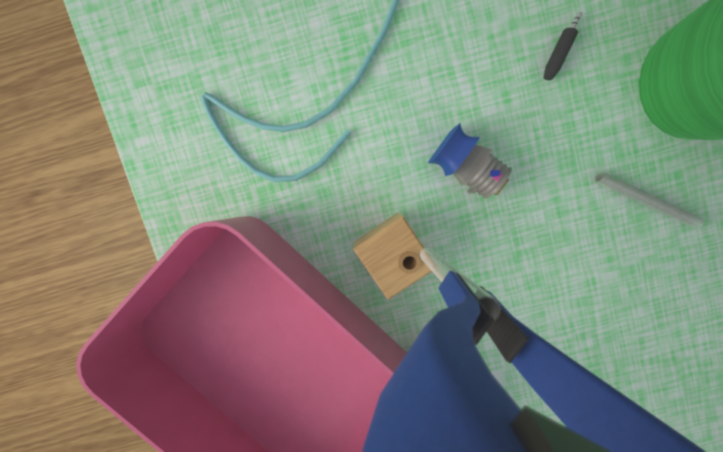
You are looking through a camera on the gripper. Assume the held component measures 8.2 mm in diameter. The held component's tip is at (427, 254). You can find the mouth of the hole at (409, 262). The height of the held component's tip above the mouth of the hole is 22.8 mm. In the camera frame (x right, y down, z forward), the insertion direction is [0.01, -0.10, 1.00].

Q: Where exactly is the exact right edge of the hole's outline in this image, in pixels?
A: (416, 262)
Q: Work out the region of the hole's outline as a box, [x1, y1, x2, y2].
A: [402, 256, 416, 269]
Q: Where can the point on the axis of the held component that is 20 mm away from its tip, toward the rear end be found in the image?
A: (435, 262)
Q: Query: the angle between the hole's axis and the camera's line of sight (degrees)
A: 16
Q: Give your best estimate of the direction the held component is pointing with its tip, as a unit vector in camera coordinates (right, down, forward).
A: [0.03, -0.09, 1.00]
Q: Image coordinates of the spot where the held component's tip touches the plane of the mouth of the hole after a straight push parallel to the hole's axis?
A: (419, 247)
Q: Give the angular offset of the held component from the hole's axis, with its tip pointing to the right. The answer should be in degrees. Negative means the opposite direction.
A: 1
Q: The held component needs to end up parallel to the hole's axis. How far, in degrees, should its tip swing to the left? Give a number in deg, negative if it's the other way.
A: 1
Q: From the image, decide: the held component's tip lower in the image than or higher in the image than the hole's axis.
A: higher
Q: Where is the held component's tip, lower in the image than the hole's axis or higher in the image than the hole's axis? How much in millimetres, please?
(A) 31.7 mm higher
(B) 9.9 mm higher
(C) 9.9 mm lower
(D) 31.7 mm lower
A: B
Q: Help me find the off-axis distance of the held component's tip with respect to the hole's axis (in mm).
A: 11.7
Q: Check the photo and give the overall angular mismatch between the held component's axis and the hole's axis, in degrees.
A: 1
